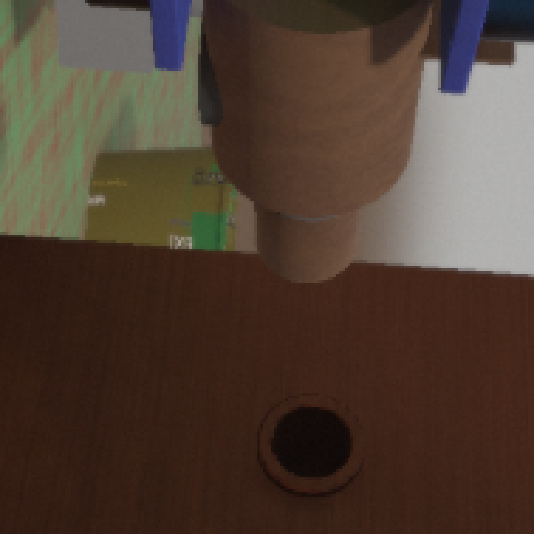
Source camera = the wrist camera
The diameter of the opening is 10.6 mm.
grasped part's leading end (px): (306, 242)
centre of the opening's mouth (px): (311, 440)
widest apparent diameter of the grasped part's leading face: 97 px
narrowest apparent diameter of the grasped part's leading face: 79 px
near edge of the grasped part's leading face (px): (301, 282)
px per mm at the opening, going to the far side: 6.8
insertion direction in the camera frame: [-0.05, 0.52, 0.85]
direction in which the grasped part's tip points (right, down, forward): [-0.03, 0.52, 0.85]
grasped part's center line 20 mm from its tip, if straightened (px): (319, 107)
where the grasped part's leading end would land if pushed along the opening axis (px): (287, 448)

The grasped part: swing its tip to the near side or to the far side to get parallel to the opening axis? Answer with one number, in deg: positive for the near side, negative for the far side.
0

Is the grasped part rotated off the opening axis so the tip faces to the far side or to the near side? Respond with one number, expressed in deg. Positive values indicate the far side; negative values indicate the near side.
0

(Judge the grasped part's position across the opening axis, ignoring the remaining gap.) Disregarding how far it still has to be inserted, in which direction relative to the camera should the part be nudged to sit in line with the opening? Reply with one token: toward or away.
away

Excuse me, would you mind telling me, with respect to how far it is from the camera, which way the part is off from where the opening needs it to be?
Too near the camera

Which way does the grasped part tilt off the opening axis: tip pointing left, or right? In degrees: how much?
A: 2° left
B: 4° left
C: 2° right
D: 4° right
C

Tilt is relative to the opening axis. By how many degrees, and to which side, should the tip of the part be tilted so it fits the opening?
2° to the left
